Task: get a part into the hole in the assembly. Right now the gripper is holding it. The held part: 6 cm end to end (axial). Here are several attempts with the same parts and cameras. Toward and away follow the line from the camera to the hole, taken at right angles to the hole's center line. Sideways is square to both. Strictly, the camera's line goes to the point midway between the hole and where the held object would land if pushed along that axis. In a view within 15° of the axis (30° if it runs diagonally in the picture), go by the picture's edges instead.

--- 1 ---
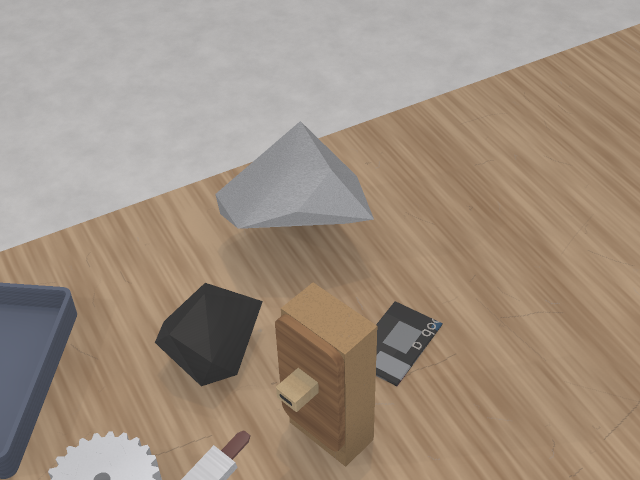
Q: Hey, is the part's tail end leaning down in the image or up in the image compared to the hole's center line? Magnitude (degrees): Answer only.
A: 6° down
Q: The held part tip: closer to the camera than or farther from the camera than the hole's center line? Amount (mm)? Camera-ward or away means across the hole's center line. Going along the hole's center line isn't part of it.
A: 0 mm
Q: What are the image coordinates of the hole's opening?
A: [285, 399]
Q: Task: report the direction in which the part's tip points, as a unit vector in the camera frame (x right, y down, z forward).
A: [0.65, -0.64, 0.41]
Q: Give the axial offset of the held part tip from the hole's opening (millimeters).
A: 23

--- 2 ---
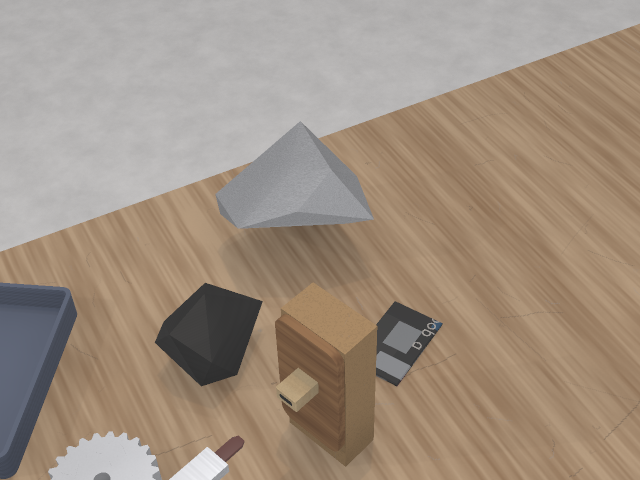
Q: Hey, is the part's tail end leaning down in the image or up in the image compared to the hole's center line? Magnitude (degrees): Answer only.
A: 0°
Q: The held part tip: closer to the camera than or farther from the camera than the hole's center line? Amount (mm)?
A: 0 mm
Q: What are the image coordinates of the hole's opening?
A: [285, 399]
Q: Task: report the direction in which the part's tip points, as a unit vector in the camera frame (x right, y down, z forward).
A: [0.68, -0.53, 0.51]
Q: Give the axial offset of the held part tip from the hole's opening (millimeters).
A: 26

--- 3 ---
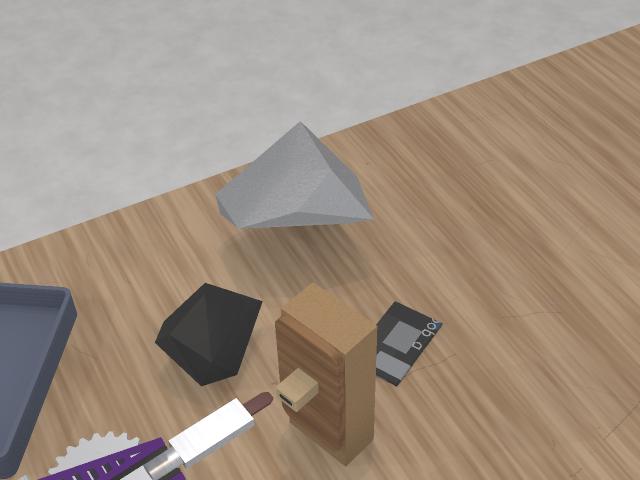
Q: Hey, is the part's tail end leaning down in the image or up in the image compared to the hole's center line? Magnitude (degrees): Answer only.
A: 8° up
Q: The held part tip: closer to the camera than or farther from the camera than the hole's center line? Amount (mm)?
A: 9 mm closer
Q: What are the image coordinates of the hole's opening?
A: [285, 399]
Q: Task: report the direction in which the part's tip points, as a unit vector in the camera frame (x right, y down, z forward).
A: [0.79, -0.45, 0.42]
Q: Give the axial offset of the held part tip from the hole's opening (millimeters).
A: 8

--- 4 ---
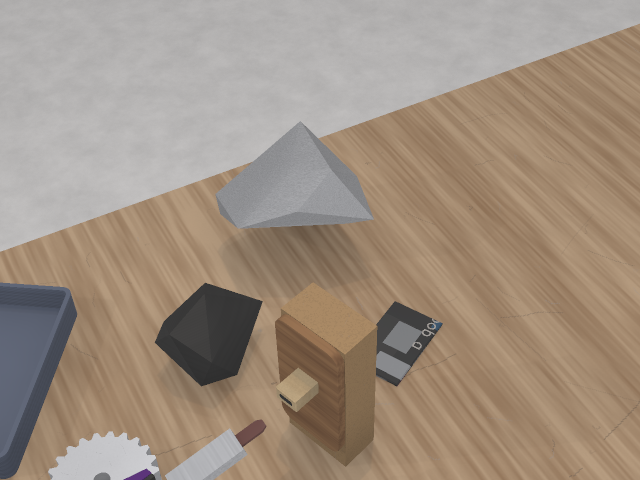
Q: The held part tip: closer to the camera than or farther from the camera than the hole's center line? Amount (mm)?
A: 1 mm closer
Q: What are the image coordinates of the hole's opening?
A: [285, 399]
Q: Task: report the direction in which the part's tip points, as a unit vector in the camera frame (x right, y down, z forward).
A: [0.81, -0.57, 0.16]
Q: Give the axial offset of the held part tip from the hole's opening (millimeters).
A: 15

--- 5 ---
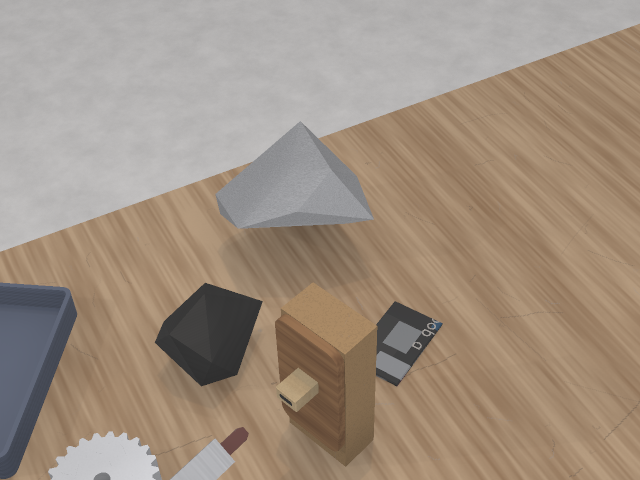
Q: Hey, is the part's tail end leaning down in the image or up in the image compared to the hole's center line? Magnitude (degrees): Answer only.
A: 2° down
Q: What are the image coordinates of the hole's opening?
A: [285, 399]
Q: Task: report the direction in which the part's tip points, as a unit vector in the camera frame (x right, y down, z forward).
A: [0.65, -0.54, 0.53]
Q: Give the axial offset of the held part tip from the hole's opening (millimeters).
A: 23

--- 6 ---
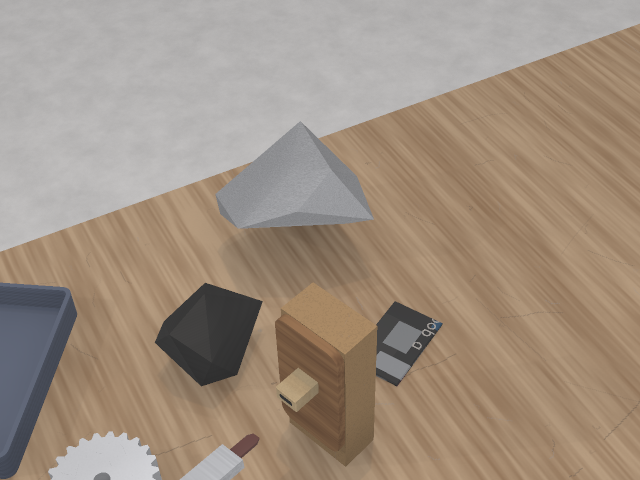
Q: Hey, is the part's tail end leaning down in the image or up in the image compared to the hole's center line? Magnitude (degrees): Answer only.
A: 1° up
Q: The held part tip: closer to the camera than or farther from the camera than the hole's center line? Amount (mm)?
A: 1 mm closer
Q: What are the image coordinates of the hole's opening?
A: [285, 399]
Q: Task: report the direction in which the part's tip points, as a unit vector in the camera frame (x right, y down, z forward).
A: [0.68, -0.50, 0.53]
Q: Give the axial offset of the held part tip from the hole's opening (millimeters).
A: 21

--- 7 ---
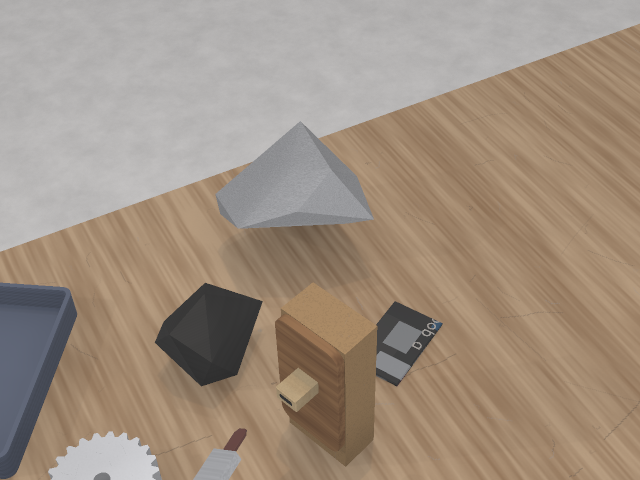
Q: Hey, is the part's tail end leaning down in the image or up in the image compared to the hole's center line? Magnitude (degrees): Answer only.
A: 15° down
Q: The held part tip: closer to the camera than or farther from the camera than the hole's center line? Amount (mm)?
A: 4 mm farther
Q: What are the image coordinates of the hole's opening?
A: [285, 399]
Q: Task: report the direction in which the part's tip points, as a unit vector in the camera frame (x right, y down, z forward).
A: [0.44, -0.65, 0.62]
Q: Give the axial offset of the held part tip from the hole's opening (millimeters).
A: 22
